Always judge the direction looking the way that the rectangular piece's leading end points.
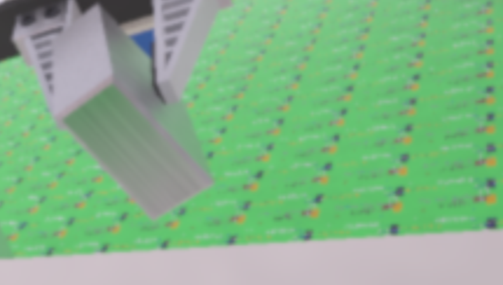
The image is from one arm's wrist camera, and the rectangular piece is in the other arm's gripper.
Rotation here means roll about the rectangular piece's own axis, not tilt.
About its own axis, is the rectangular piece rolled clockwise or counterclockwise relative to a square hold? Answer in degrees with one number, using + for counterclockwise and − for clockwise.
-19
